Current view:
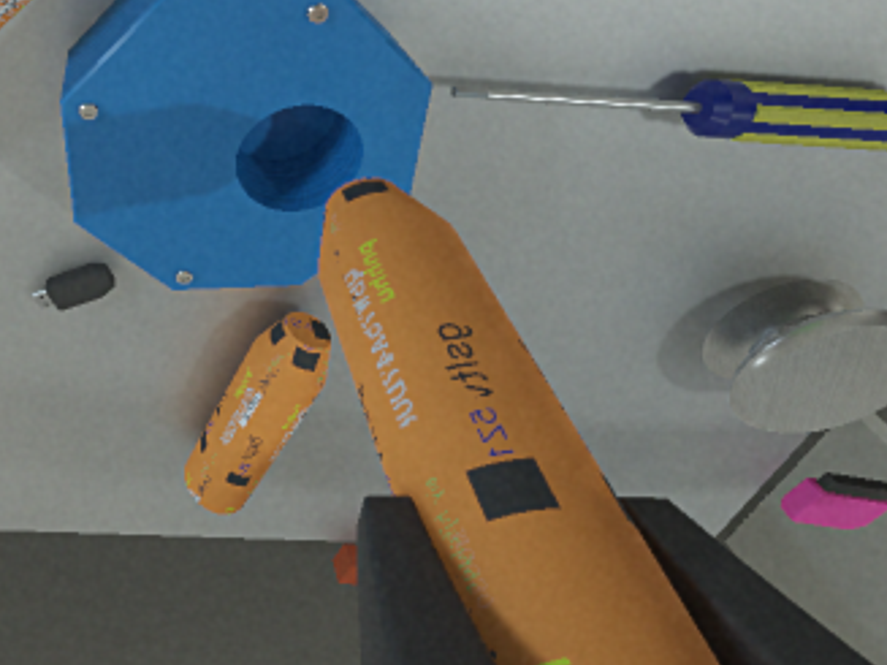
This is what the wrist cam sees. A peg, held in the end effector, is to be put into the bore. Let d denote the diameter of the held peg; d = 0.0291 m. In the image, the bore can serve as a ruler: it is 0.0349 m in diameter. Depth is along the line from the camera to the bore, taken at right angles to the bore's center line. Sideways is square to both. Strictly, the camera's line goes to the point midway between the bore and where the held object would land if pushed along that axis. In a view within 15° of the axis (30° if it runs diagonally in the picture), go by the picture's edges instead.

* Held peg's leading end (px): [363, 207]
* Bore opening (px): [298, 160]
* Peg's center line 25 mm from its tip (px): [401, 289]
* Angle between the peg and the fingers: 7°
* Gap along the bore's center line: 32.2 mm
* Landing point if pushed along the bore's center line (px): [327, 135]

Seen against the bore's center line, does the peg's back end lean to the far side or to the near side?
Far side

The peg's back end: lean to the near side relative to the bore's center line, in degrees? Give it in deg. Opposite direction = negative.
-4

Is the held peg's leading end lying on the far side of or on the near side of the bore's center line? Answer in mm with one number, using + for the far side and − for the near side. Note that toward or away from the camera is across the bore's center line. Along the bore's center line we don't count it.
-4.0

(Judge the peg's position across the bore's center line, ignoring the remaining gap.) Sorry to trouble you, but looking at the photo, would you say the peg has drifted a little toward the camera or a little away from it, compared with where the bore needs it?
toward
